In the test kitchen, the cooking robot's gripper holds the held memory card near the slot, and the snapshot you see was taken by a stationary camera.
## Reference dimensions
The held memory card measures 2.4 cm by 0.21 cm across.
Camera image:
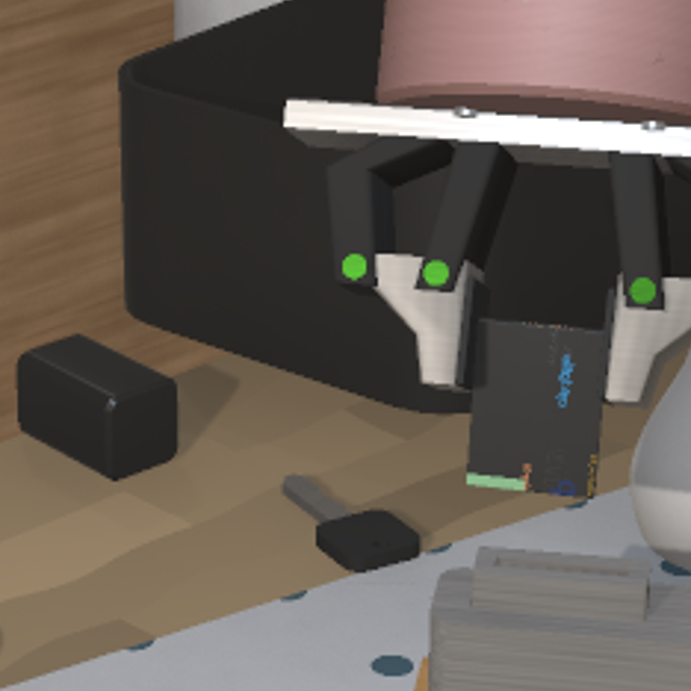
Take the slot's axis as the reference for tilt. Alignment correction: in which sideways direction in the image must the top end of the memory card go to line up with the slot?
Left
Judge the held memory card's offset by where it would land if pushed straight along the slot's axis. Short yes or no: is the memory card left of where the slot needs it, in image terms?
Yes
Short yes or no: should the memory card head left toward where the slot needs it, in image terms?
No
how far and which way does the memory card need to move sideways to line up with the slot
7 mm right
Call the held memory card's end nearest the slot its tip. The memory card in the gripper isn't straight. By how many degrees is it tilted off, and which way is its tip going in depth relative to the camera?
8.8°, tip toward the camera
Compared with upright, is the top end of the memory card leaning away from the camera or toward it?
away
